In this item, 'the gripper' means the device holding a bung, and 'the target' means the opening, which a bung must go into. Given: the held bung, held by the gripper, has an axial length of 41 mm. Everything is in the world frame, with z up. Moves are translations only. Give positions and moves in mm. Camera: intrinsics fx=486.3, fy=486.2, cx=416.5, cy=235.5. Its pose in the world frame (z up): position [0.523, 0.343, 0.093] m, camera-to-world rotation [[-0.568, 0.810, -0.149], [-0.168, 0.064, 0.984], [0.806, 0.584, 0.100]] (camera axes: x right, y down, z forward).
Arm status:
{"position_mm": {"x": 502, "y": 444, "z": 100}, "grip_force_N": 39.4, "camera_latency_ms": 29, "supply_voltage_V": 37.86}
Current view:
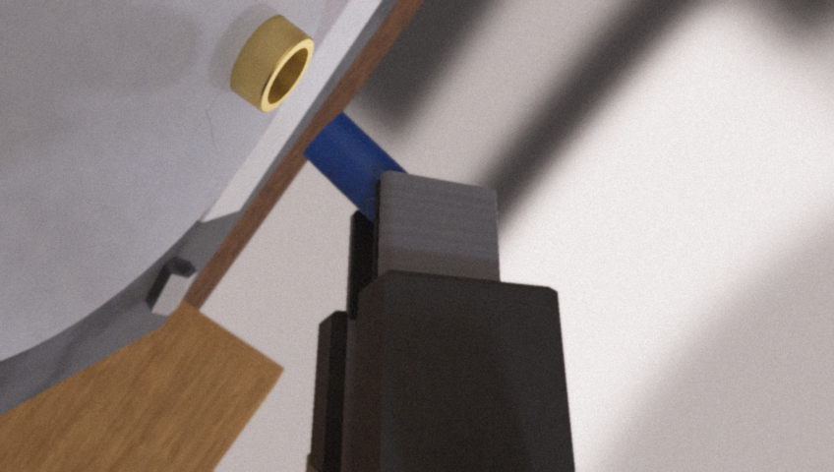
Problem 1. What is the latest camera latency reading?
29 ms
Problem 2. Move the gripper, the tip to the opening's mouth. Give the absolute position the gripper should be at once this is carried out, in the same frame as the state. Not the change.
{"x": 497, "y": 444, "z": 88}
